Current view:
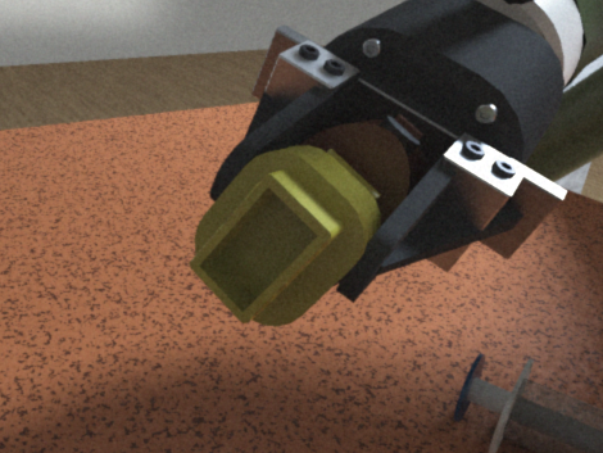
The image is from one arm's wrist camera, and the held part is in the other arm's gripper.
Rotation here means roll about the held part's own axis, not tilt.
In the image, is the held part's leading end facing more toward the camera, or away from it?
Toward
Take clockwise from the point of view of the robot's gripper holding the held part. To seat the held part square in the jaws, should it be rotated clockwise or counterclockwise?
Clockwise
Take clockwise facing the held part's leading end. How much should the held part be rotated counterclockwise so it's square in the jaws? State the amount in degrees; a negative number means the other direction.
10
